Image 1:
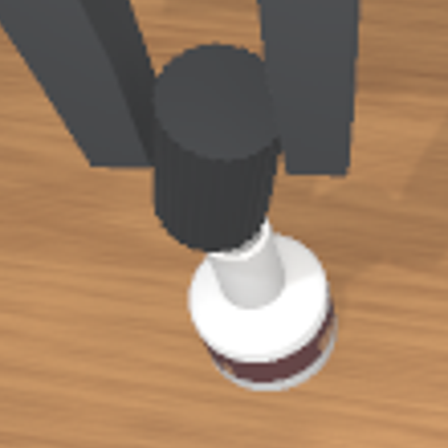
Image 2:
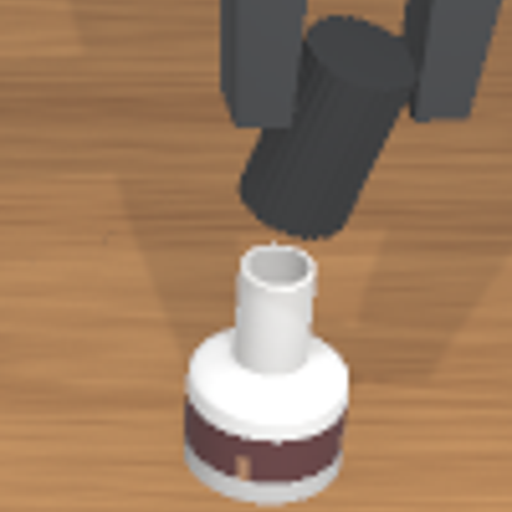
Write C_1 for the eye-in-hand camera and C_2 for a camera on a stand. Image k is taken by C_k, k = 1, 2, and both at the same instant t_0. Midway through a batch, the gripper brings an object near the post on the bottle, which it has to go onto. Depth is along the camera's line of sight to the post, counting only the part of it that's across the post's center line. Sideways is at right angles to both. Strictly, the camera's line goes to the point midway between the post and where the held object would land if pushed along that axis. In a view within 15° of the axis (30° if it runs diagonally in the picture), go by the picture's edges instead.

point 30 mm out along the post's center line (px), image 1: x=191, y=113
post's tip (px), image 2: x=278, y=265
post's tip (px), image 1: x=234, y=229
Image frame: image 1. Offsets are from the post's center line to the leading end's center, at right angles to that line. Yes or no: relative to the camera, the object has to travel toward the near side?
No
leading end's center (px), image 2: x=292, y=201
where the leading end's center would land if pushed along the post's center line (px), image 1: x=231, y=252
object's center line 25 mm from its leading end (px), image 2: x=354, y=70
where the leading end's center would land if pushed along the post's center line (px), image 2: x=284, y=283
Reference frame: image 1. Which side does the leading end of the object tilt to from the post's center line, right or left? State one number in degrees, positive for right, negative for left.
-11.3
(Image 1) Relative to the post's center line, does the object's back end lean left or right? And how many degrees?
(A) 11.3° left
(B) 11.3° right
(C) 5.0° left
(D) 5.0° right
B
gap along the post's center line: 15 mm
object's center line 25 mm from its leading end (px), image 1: x=220, y=113
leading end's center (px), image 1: x=211, y=201
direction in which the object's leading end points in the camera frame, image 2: [-0.21, 0.75, 0.63]
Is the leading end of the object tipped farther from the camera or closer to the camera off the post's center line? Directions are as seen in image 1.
farther
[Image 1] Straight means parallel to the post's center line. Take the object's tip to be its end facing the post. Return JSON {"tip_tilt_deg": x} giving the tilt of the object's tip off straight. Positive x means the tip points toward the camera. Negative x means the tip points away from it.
{"tip_tilt_deg": -11.5}
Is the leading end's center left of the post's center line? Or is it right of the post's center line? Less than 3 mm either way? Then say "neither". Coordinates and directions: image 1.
neither
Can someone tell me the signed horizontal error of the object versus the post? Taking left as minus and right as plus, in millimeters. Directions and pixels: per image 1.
-2 mm
